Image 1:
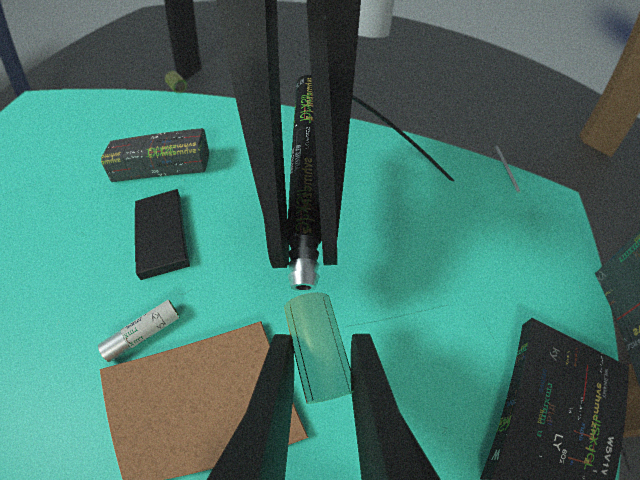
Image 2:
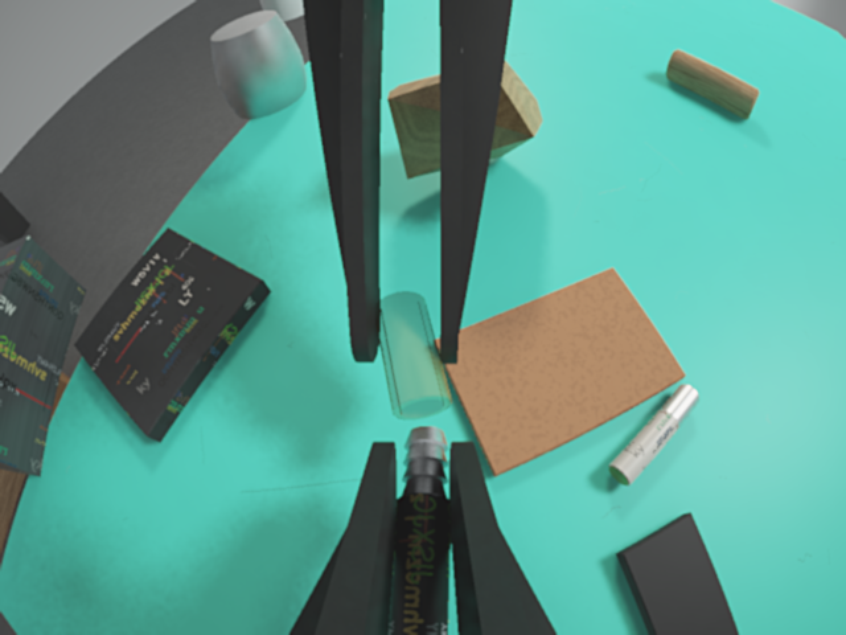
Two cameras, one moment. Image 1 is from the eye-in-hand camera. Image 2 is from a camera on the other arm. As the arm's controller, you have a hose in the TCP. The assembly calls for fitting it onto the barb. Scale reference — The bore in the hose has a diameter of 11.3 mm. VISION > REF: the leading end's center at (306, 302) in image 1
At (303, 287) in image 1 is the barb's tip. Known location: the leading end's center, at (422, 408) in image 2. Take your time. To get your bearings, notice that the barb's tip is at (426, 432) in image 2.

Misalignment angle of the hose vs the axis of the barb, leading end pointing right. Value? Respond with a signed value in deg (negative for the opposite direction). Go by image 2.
+14
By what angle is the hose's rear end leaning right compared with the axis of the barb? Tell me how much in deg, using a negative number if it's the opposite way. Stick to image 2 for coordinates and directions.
-14
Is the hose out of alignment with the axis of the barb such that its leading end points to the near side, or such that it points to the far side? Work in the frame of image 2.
Far side
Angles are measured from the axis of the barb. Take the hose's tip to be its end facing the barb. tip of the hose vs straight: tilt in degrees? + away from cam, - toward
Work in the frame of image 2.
+6°
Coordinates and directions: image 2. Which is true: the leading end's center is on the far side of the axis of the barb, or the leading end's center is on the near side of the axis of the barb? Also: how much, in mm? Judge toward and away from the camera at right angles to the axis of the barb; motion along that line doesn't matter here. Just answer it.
1.8 mm to the near side
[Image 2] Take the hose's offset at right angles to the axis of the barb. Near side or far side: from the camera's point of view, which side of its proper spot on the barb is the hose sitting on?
Near side
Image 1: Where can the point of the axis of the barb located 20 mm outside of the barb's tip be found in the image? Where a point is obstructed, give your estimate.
(302, 346)
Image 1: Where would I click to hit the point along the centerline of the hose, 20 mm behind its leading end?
(322, 361)
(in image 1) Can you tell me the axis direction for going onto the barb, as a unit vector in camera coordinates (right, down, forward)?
[-0.01, -0.89, 0.45]
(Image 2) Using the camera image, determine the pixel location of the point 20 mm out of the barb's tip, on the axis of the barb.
(429, 365)
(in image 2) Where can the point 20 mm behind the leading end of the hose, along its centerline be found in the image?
(407, 341)
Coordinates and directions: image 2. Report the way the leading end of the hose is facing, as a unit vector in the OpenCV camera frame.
[0.20, 0.81, -0.54]
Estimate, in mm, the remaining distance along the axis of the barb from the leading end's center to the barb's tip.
5.8 mm
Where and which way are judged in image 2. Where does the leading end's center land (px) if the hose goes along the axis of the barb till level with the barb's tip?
(421, 429)
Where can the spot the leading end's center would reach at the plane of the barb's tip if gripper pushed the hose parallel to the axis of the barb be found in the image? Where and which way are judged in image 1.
(306, 285)
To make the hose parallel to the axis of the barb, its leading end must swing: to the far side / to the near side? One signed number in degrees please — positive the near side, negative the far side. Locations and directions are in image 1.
+7
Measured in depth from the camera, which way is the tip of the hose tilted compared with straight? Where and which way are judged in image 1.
Away from the camera
